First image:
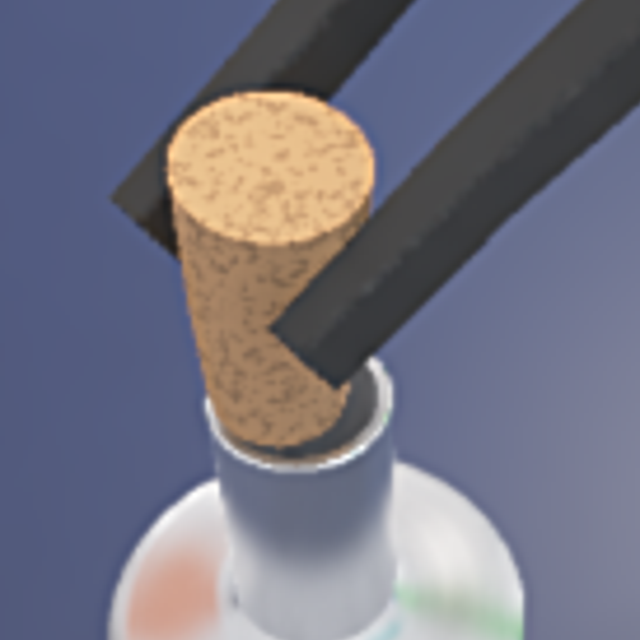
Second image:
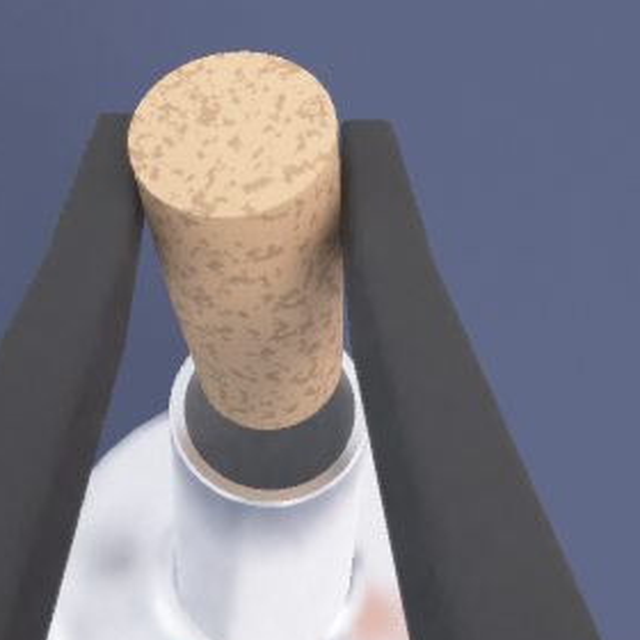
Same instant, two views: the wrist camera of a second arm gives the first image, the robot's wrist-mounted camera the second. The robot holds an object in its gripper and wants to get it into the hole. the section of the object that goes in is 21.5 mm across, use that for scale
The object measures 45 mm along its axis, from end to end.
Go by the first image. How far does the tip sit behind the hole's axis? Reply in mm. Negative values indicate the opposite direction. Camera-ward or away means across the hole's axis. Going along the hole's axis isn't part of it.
-2
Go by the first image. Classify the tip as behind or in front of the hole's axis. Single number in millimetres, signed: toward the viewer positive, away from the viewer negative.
2
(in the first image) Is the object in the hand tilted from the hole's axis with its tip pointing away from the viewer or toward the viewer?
Away
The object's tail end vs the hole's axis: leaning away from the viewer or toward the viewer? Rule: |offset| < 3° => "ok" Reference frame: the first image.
Toward
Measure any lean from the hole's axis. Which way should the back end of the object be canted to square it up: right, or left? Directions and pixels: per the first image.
It should be canted left.
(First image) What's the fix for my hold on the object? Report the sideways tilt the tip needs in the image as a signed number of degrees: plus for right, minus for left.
2.6°
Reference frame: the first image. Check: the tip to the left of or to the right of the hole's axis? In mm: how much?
Left, 3 mm
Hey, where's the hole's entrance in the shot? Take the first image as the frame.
(299, 396)
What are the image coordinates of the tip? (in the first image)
(277, 389)
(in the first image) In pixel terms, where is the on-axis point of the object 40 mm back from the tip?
(272, 196)
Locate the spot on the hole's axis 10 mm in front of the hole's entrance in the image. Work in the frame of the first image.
(295, 349)
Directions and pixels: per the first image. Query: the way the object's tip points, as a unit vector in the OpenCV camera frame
[-0.14, 0.56, 0.82]
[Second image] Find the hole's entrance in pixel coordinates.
(269, 405)
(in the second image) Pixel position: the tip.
(270, 361)
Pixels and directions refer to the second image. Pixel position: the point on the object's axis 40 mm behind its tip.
(237, 162)
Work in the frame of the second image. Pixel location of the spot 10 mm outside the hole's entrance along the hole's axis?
(271, 364)
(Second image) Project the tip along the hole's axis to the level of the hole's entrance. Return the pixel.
(269, 379)
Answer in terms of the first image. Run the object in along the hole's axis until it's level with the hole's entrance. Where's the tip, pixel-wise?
(280, 409)
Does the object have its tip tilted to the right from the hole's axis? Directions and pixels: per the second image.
Yes
